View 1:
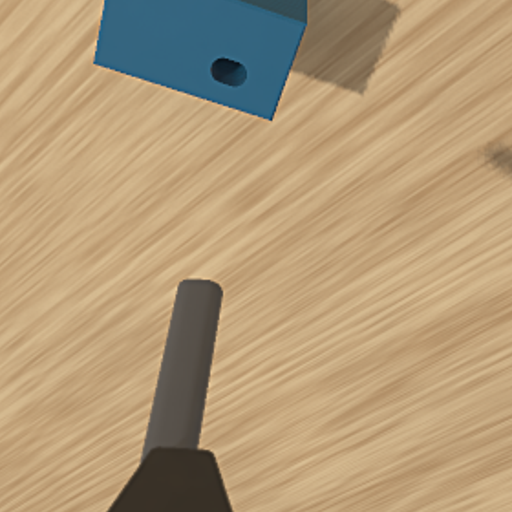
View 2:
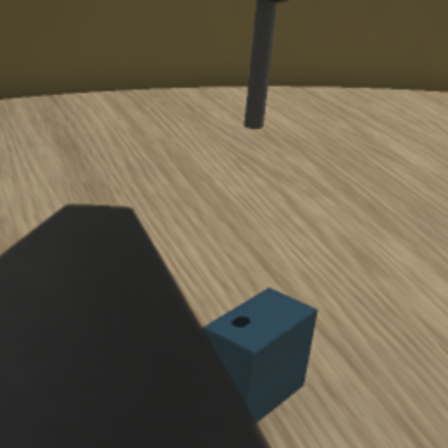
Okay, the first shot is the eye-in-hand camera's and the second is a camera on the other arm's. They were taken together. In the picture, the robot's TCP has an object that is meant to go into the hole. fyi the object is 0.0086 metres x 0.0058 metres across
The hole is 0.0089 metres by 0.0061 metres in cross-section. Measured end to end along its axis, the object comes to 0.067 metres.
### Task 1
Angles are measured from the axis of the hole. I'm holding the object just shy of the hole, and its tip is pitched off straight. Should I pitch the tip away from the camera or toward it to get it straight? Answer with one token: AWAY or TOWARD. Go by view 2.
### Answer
AWAY

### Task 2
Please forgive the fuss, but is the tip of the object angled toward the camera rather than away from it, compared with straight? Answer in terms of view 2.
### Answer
Yes

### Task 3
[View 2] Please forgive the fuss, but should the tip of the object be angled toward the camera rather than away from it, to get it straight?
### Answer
No

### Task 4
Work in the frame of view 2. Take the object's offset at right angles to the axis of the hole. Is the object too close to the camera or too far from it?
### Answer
Too far

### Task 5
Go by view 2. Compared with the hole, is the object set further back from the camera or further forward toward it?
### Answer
Further back

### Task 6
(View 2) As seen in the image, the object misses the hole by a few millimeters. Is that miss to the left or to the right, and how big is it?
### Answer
To the left, 2.7 mm

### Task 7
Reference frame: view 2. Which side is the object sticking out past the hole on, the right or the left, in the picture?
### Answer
left

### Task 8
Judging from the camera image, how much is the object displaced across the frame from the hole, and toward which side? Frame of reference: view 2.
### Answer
2.7 mm toward the left
